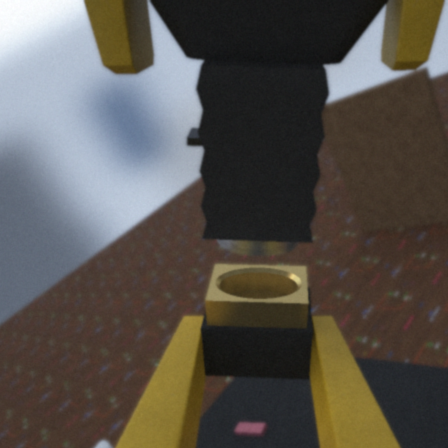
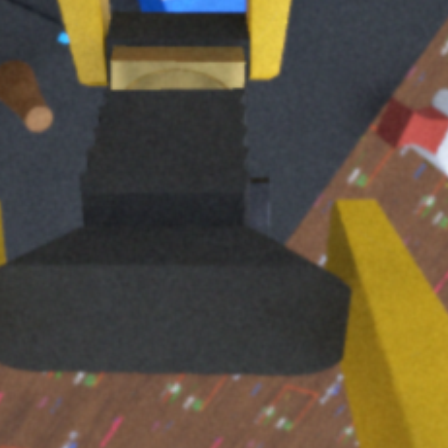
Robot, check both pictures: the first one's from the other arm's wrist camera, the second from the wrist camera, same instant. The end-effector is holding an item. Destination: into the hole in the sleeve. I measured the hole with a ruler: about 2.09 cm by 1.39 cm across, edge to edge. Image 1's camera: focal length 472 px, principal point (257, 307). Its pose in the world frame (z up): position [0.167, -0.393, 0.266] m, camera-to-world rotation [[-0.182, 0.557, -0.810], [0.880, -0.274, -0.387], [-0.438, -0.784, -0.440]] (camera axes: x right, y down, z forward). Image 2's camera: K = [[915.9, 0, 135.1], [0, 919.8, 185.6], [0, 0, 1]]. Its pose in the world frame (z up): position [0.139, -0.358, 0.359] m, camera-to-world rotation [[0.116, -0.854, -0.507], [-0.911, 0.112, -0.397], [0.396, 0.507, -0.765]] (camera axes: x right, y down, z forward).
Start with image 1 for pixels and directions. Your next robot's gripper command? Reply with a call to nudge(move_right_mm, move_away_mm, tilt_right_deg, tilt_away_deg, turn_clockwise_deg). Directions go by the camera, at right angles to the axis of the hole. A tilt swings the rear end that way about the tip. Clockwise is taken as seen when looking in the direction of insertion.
nudge(0.2, 0.1, -2, 1, 2)
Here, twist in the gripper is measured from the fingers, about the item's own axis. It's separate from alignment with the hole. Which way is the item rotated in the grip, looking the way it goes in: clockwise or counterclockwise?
counterclockwise
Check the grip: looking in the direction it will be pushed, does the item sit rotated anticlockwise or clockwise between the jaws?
It sits rotated anticlockwise between the jaws.
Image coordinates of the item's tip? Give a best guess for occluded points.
(257, 243)
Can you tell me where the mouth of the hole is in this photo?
(258, 282)
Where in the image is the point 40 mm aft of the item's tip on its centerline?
(263, 66)
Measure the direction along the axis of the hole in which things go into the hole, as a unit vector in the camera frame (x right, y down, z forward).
[0.00, 0.82, 0.57]
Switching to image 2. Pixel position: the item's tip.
(177, 132)
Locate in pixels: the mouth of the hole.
(177, 106)
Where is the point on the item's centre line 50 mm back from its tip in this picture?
(162, 291)
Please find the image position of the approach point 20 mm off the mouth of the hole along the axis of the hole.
(176, 154)
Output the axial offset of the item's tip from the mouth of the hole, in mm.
11 mm
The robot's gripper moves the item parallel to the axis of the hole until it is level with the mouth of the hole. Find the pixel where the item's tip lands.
(178, 105)
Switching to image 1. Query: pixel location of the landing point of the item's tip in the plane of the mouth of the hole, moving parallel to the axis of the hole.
(257, 282)
